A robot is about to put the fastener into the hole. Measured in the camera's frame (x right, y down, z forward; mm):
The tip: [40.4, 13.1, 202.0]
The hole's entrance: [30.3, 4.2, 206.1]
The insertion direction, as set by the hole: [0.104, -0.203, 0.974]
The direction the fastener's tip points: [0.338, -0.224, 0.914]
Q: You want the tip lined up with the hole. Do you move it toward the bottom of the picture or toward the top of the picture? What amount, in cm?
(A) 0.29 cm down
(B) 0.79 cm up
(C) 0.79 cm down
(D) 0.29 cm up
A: B
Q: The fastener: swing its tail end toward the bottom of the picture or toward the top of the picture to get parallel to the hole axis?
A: Up
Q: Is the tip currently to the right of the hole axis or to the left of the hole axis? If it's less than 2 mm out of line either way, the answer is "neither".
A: Right
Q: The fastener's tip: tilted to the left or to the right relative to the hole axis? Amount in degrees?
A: 14° right
